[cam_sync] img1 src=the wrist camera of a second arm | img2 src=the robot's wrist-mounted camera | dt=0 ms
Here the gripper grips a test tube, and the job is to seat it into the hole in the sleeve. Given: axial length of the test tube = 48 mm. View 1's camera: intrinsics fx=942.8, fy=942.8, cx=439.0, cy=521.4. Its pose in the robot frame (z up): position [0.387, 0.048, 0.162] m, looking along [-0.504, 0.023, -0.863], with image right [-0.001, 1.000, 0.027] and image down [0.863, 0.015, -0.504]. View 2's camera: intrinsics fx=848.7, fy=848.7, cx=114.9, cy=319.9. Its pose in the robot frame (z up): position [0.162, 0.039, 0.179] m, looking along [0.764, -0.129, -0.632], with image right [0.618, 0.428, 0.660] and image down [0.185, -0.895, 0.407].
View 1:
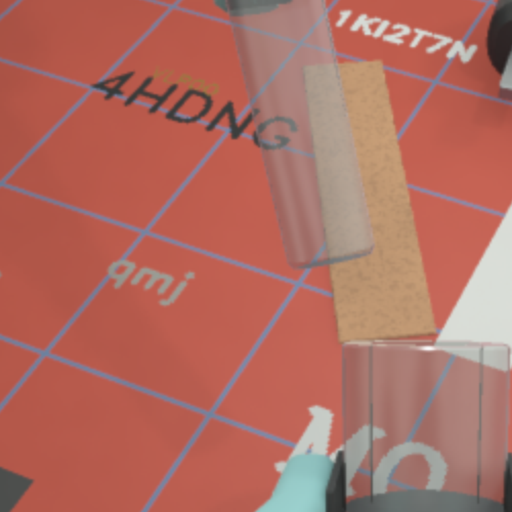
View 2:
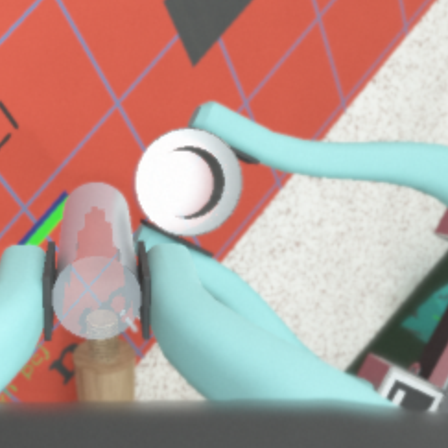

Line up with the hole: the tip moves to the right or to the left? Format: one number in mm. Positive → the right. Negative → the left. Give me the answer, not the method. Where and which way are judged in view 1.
+13.1
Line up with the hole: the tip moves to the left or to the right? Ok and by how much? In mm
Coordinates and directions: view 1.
Right, 13.1 mm
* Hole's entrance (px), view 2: (188, 182)
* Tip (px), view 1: (332, 261)
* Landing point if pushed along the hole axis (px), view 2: (97, 212)
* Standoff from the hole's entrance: 11.2 mm
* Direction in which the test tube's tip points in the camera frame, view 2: [-0.02, -0.38, 0.93]
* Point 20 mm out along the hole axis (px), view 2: (197, 181)
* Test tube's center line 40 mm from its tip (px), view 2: (96, 280)
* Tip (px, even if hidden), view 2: (95, 213)
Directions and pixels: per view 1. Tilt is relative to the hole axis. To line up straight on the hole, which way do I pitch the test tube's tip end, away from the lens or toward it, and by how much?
Toward the lens, 6.6°
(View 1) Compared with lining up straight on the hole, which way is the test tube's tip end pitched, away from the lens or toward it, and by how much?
Away from the lens, 6.6°
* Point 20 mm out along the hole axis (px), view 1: (427, 187)
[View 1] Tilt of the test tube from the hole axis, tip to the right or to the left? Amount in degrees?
Right, 11.9°
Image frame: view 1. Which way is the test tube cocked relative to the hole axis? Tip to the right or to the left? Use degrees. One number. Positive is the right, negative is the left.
+11.9
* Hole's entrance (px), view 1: (426, 343)
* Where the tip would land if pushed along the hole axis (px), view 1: (333, 338)
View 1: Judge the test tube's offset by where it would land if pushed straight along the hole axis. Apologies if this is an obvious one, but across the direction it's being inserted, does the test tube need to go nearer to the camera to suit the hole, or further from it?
nearer
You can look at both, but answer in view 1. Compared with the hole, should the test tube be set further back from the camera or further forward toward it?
Further forward
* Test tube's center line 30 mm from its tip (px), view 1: (283, 37)
